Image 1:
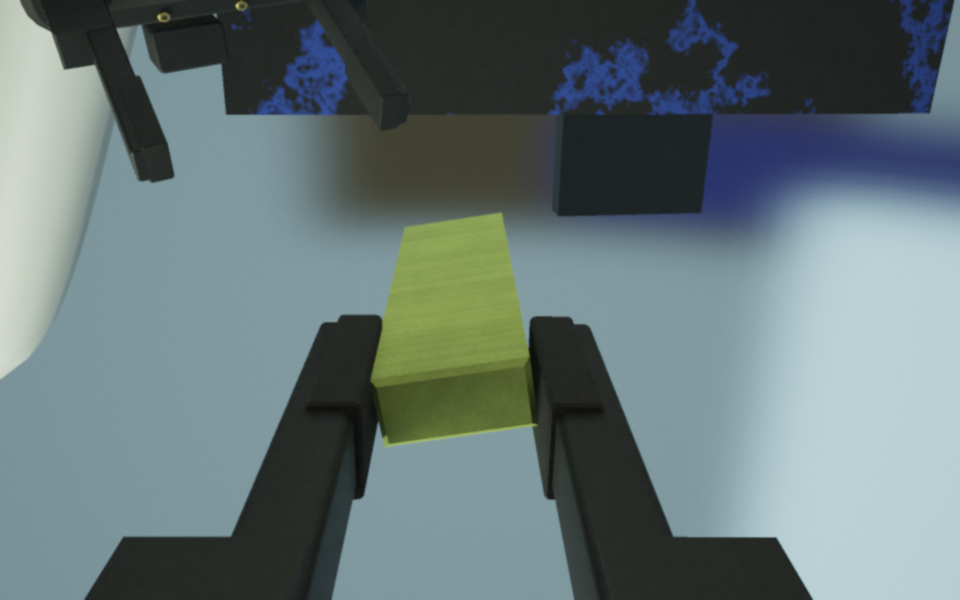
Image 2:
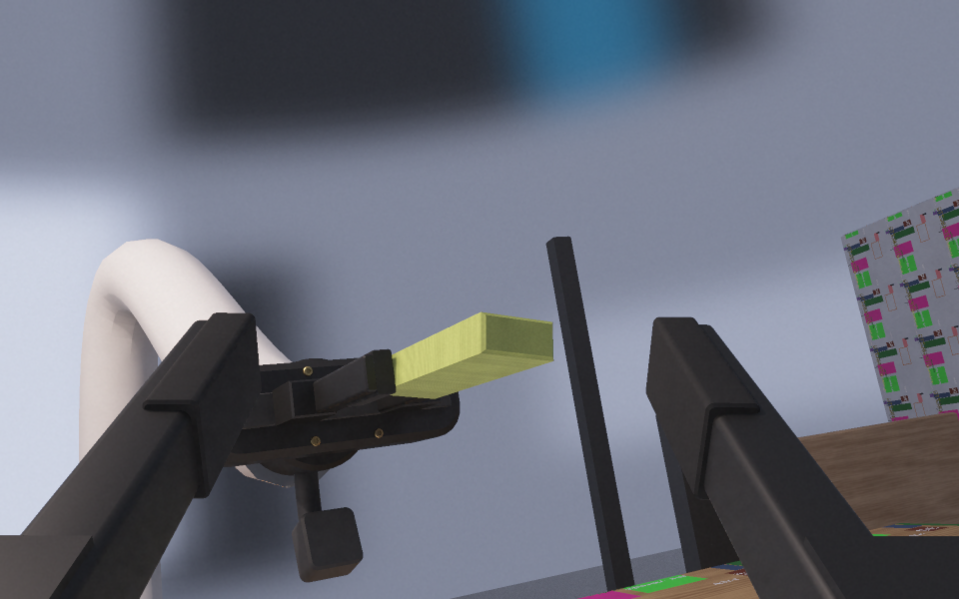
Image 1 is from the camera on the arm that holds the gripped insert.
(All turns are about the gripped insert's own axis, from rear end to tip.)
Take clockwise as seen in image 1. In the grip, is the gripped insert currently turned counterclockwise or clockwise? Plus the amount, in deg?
Counterclockwise, 10°
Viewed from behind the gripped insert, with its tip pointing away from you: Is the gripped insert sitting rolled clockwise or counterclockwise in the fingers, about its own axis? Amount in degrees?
Counterclockwise, 10°
